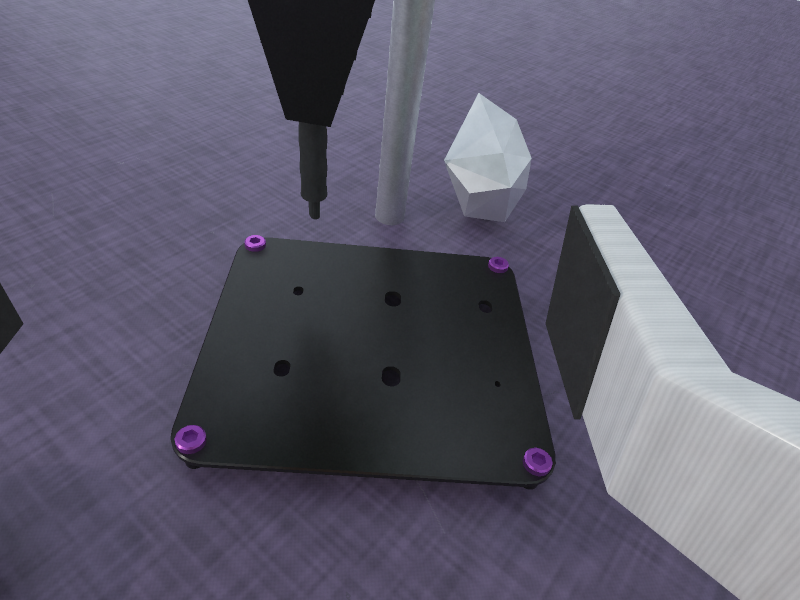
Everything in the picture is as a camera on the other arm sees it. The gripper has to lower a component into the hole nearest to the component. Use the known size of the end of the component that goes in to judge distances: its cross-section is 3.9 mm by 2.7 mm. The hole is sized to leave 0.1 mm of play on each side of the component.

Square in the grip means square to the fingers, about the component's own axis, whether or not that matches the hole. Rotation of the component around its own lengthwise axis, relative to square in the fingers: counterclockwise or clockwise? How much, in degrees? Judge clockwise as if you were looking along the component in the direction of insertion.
Can't tell exactly from this view: somewhere between 15° counterclockwise and 44° counterclockwise. A closer look or another angle would help.

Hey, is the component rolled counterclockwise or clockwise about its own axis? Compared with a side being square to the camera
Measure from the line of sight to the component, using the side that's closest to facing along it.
Counterclockwise

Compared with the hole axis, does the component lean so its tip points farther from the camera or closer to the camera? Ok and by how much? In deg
Farther, 7°

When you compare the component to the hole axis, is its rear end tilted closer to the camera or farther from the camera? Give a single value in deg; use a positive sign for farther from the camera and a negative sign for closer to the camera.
-7

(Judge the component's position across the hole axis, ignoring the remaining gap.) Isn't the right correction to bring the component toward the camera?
Yes

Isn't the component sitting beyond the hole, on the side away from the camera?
Yes

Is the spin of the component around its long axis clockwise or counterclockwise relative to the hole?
Counterclockwise
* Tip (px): (314, 215)
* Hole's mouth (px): (298, 290)
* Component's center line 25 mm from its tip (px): (313, 141)
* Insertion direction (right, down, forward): [-0.11, 0.74, 0.67]
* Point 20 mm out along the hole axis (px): (297, 238)
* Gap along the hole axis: 23 mm
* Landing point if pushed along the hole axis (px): (314, 276)
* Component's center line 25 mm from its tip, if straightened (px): (314, 135)
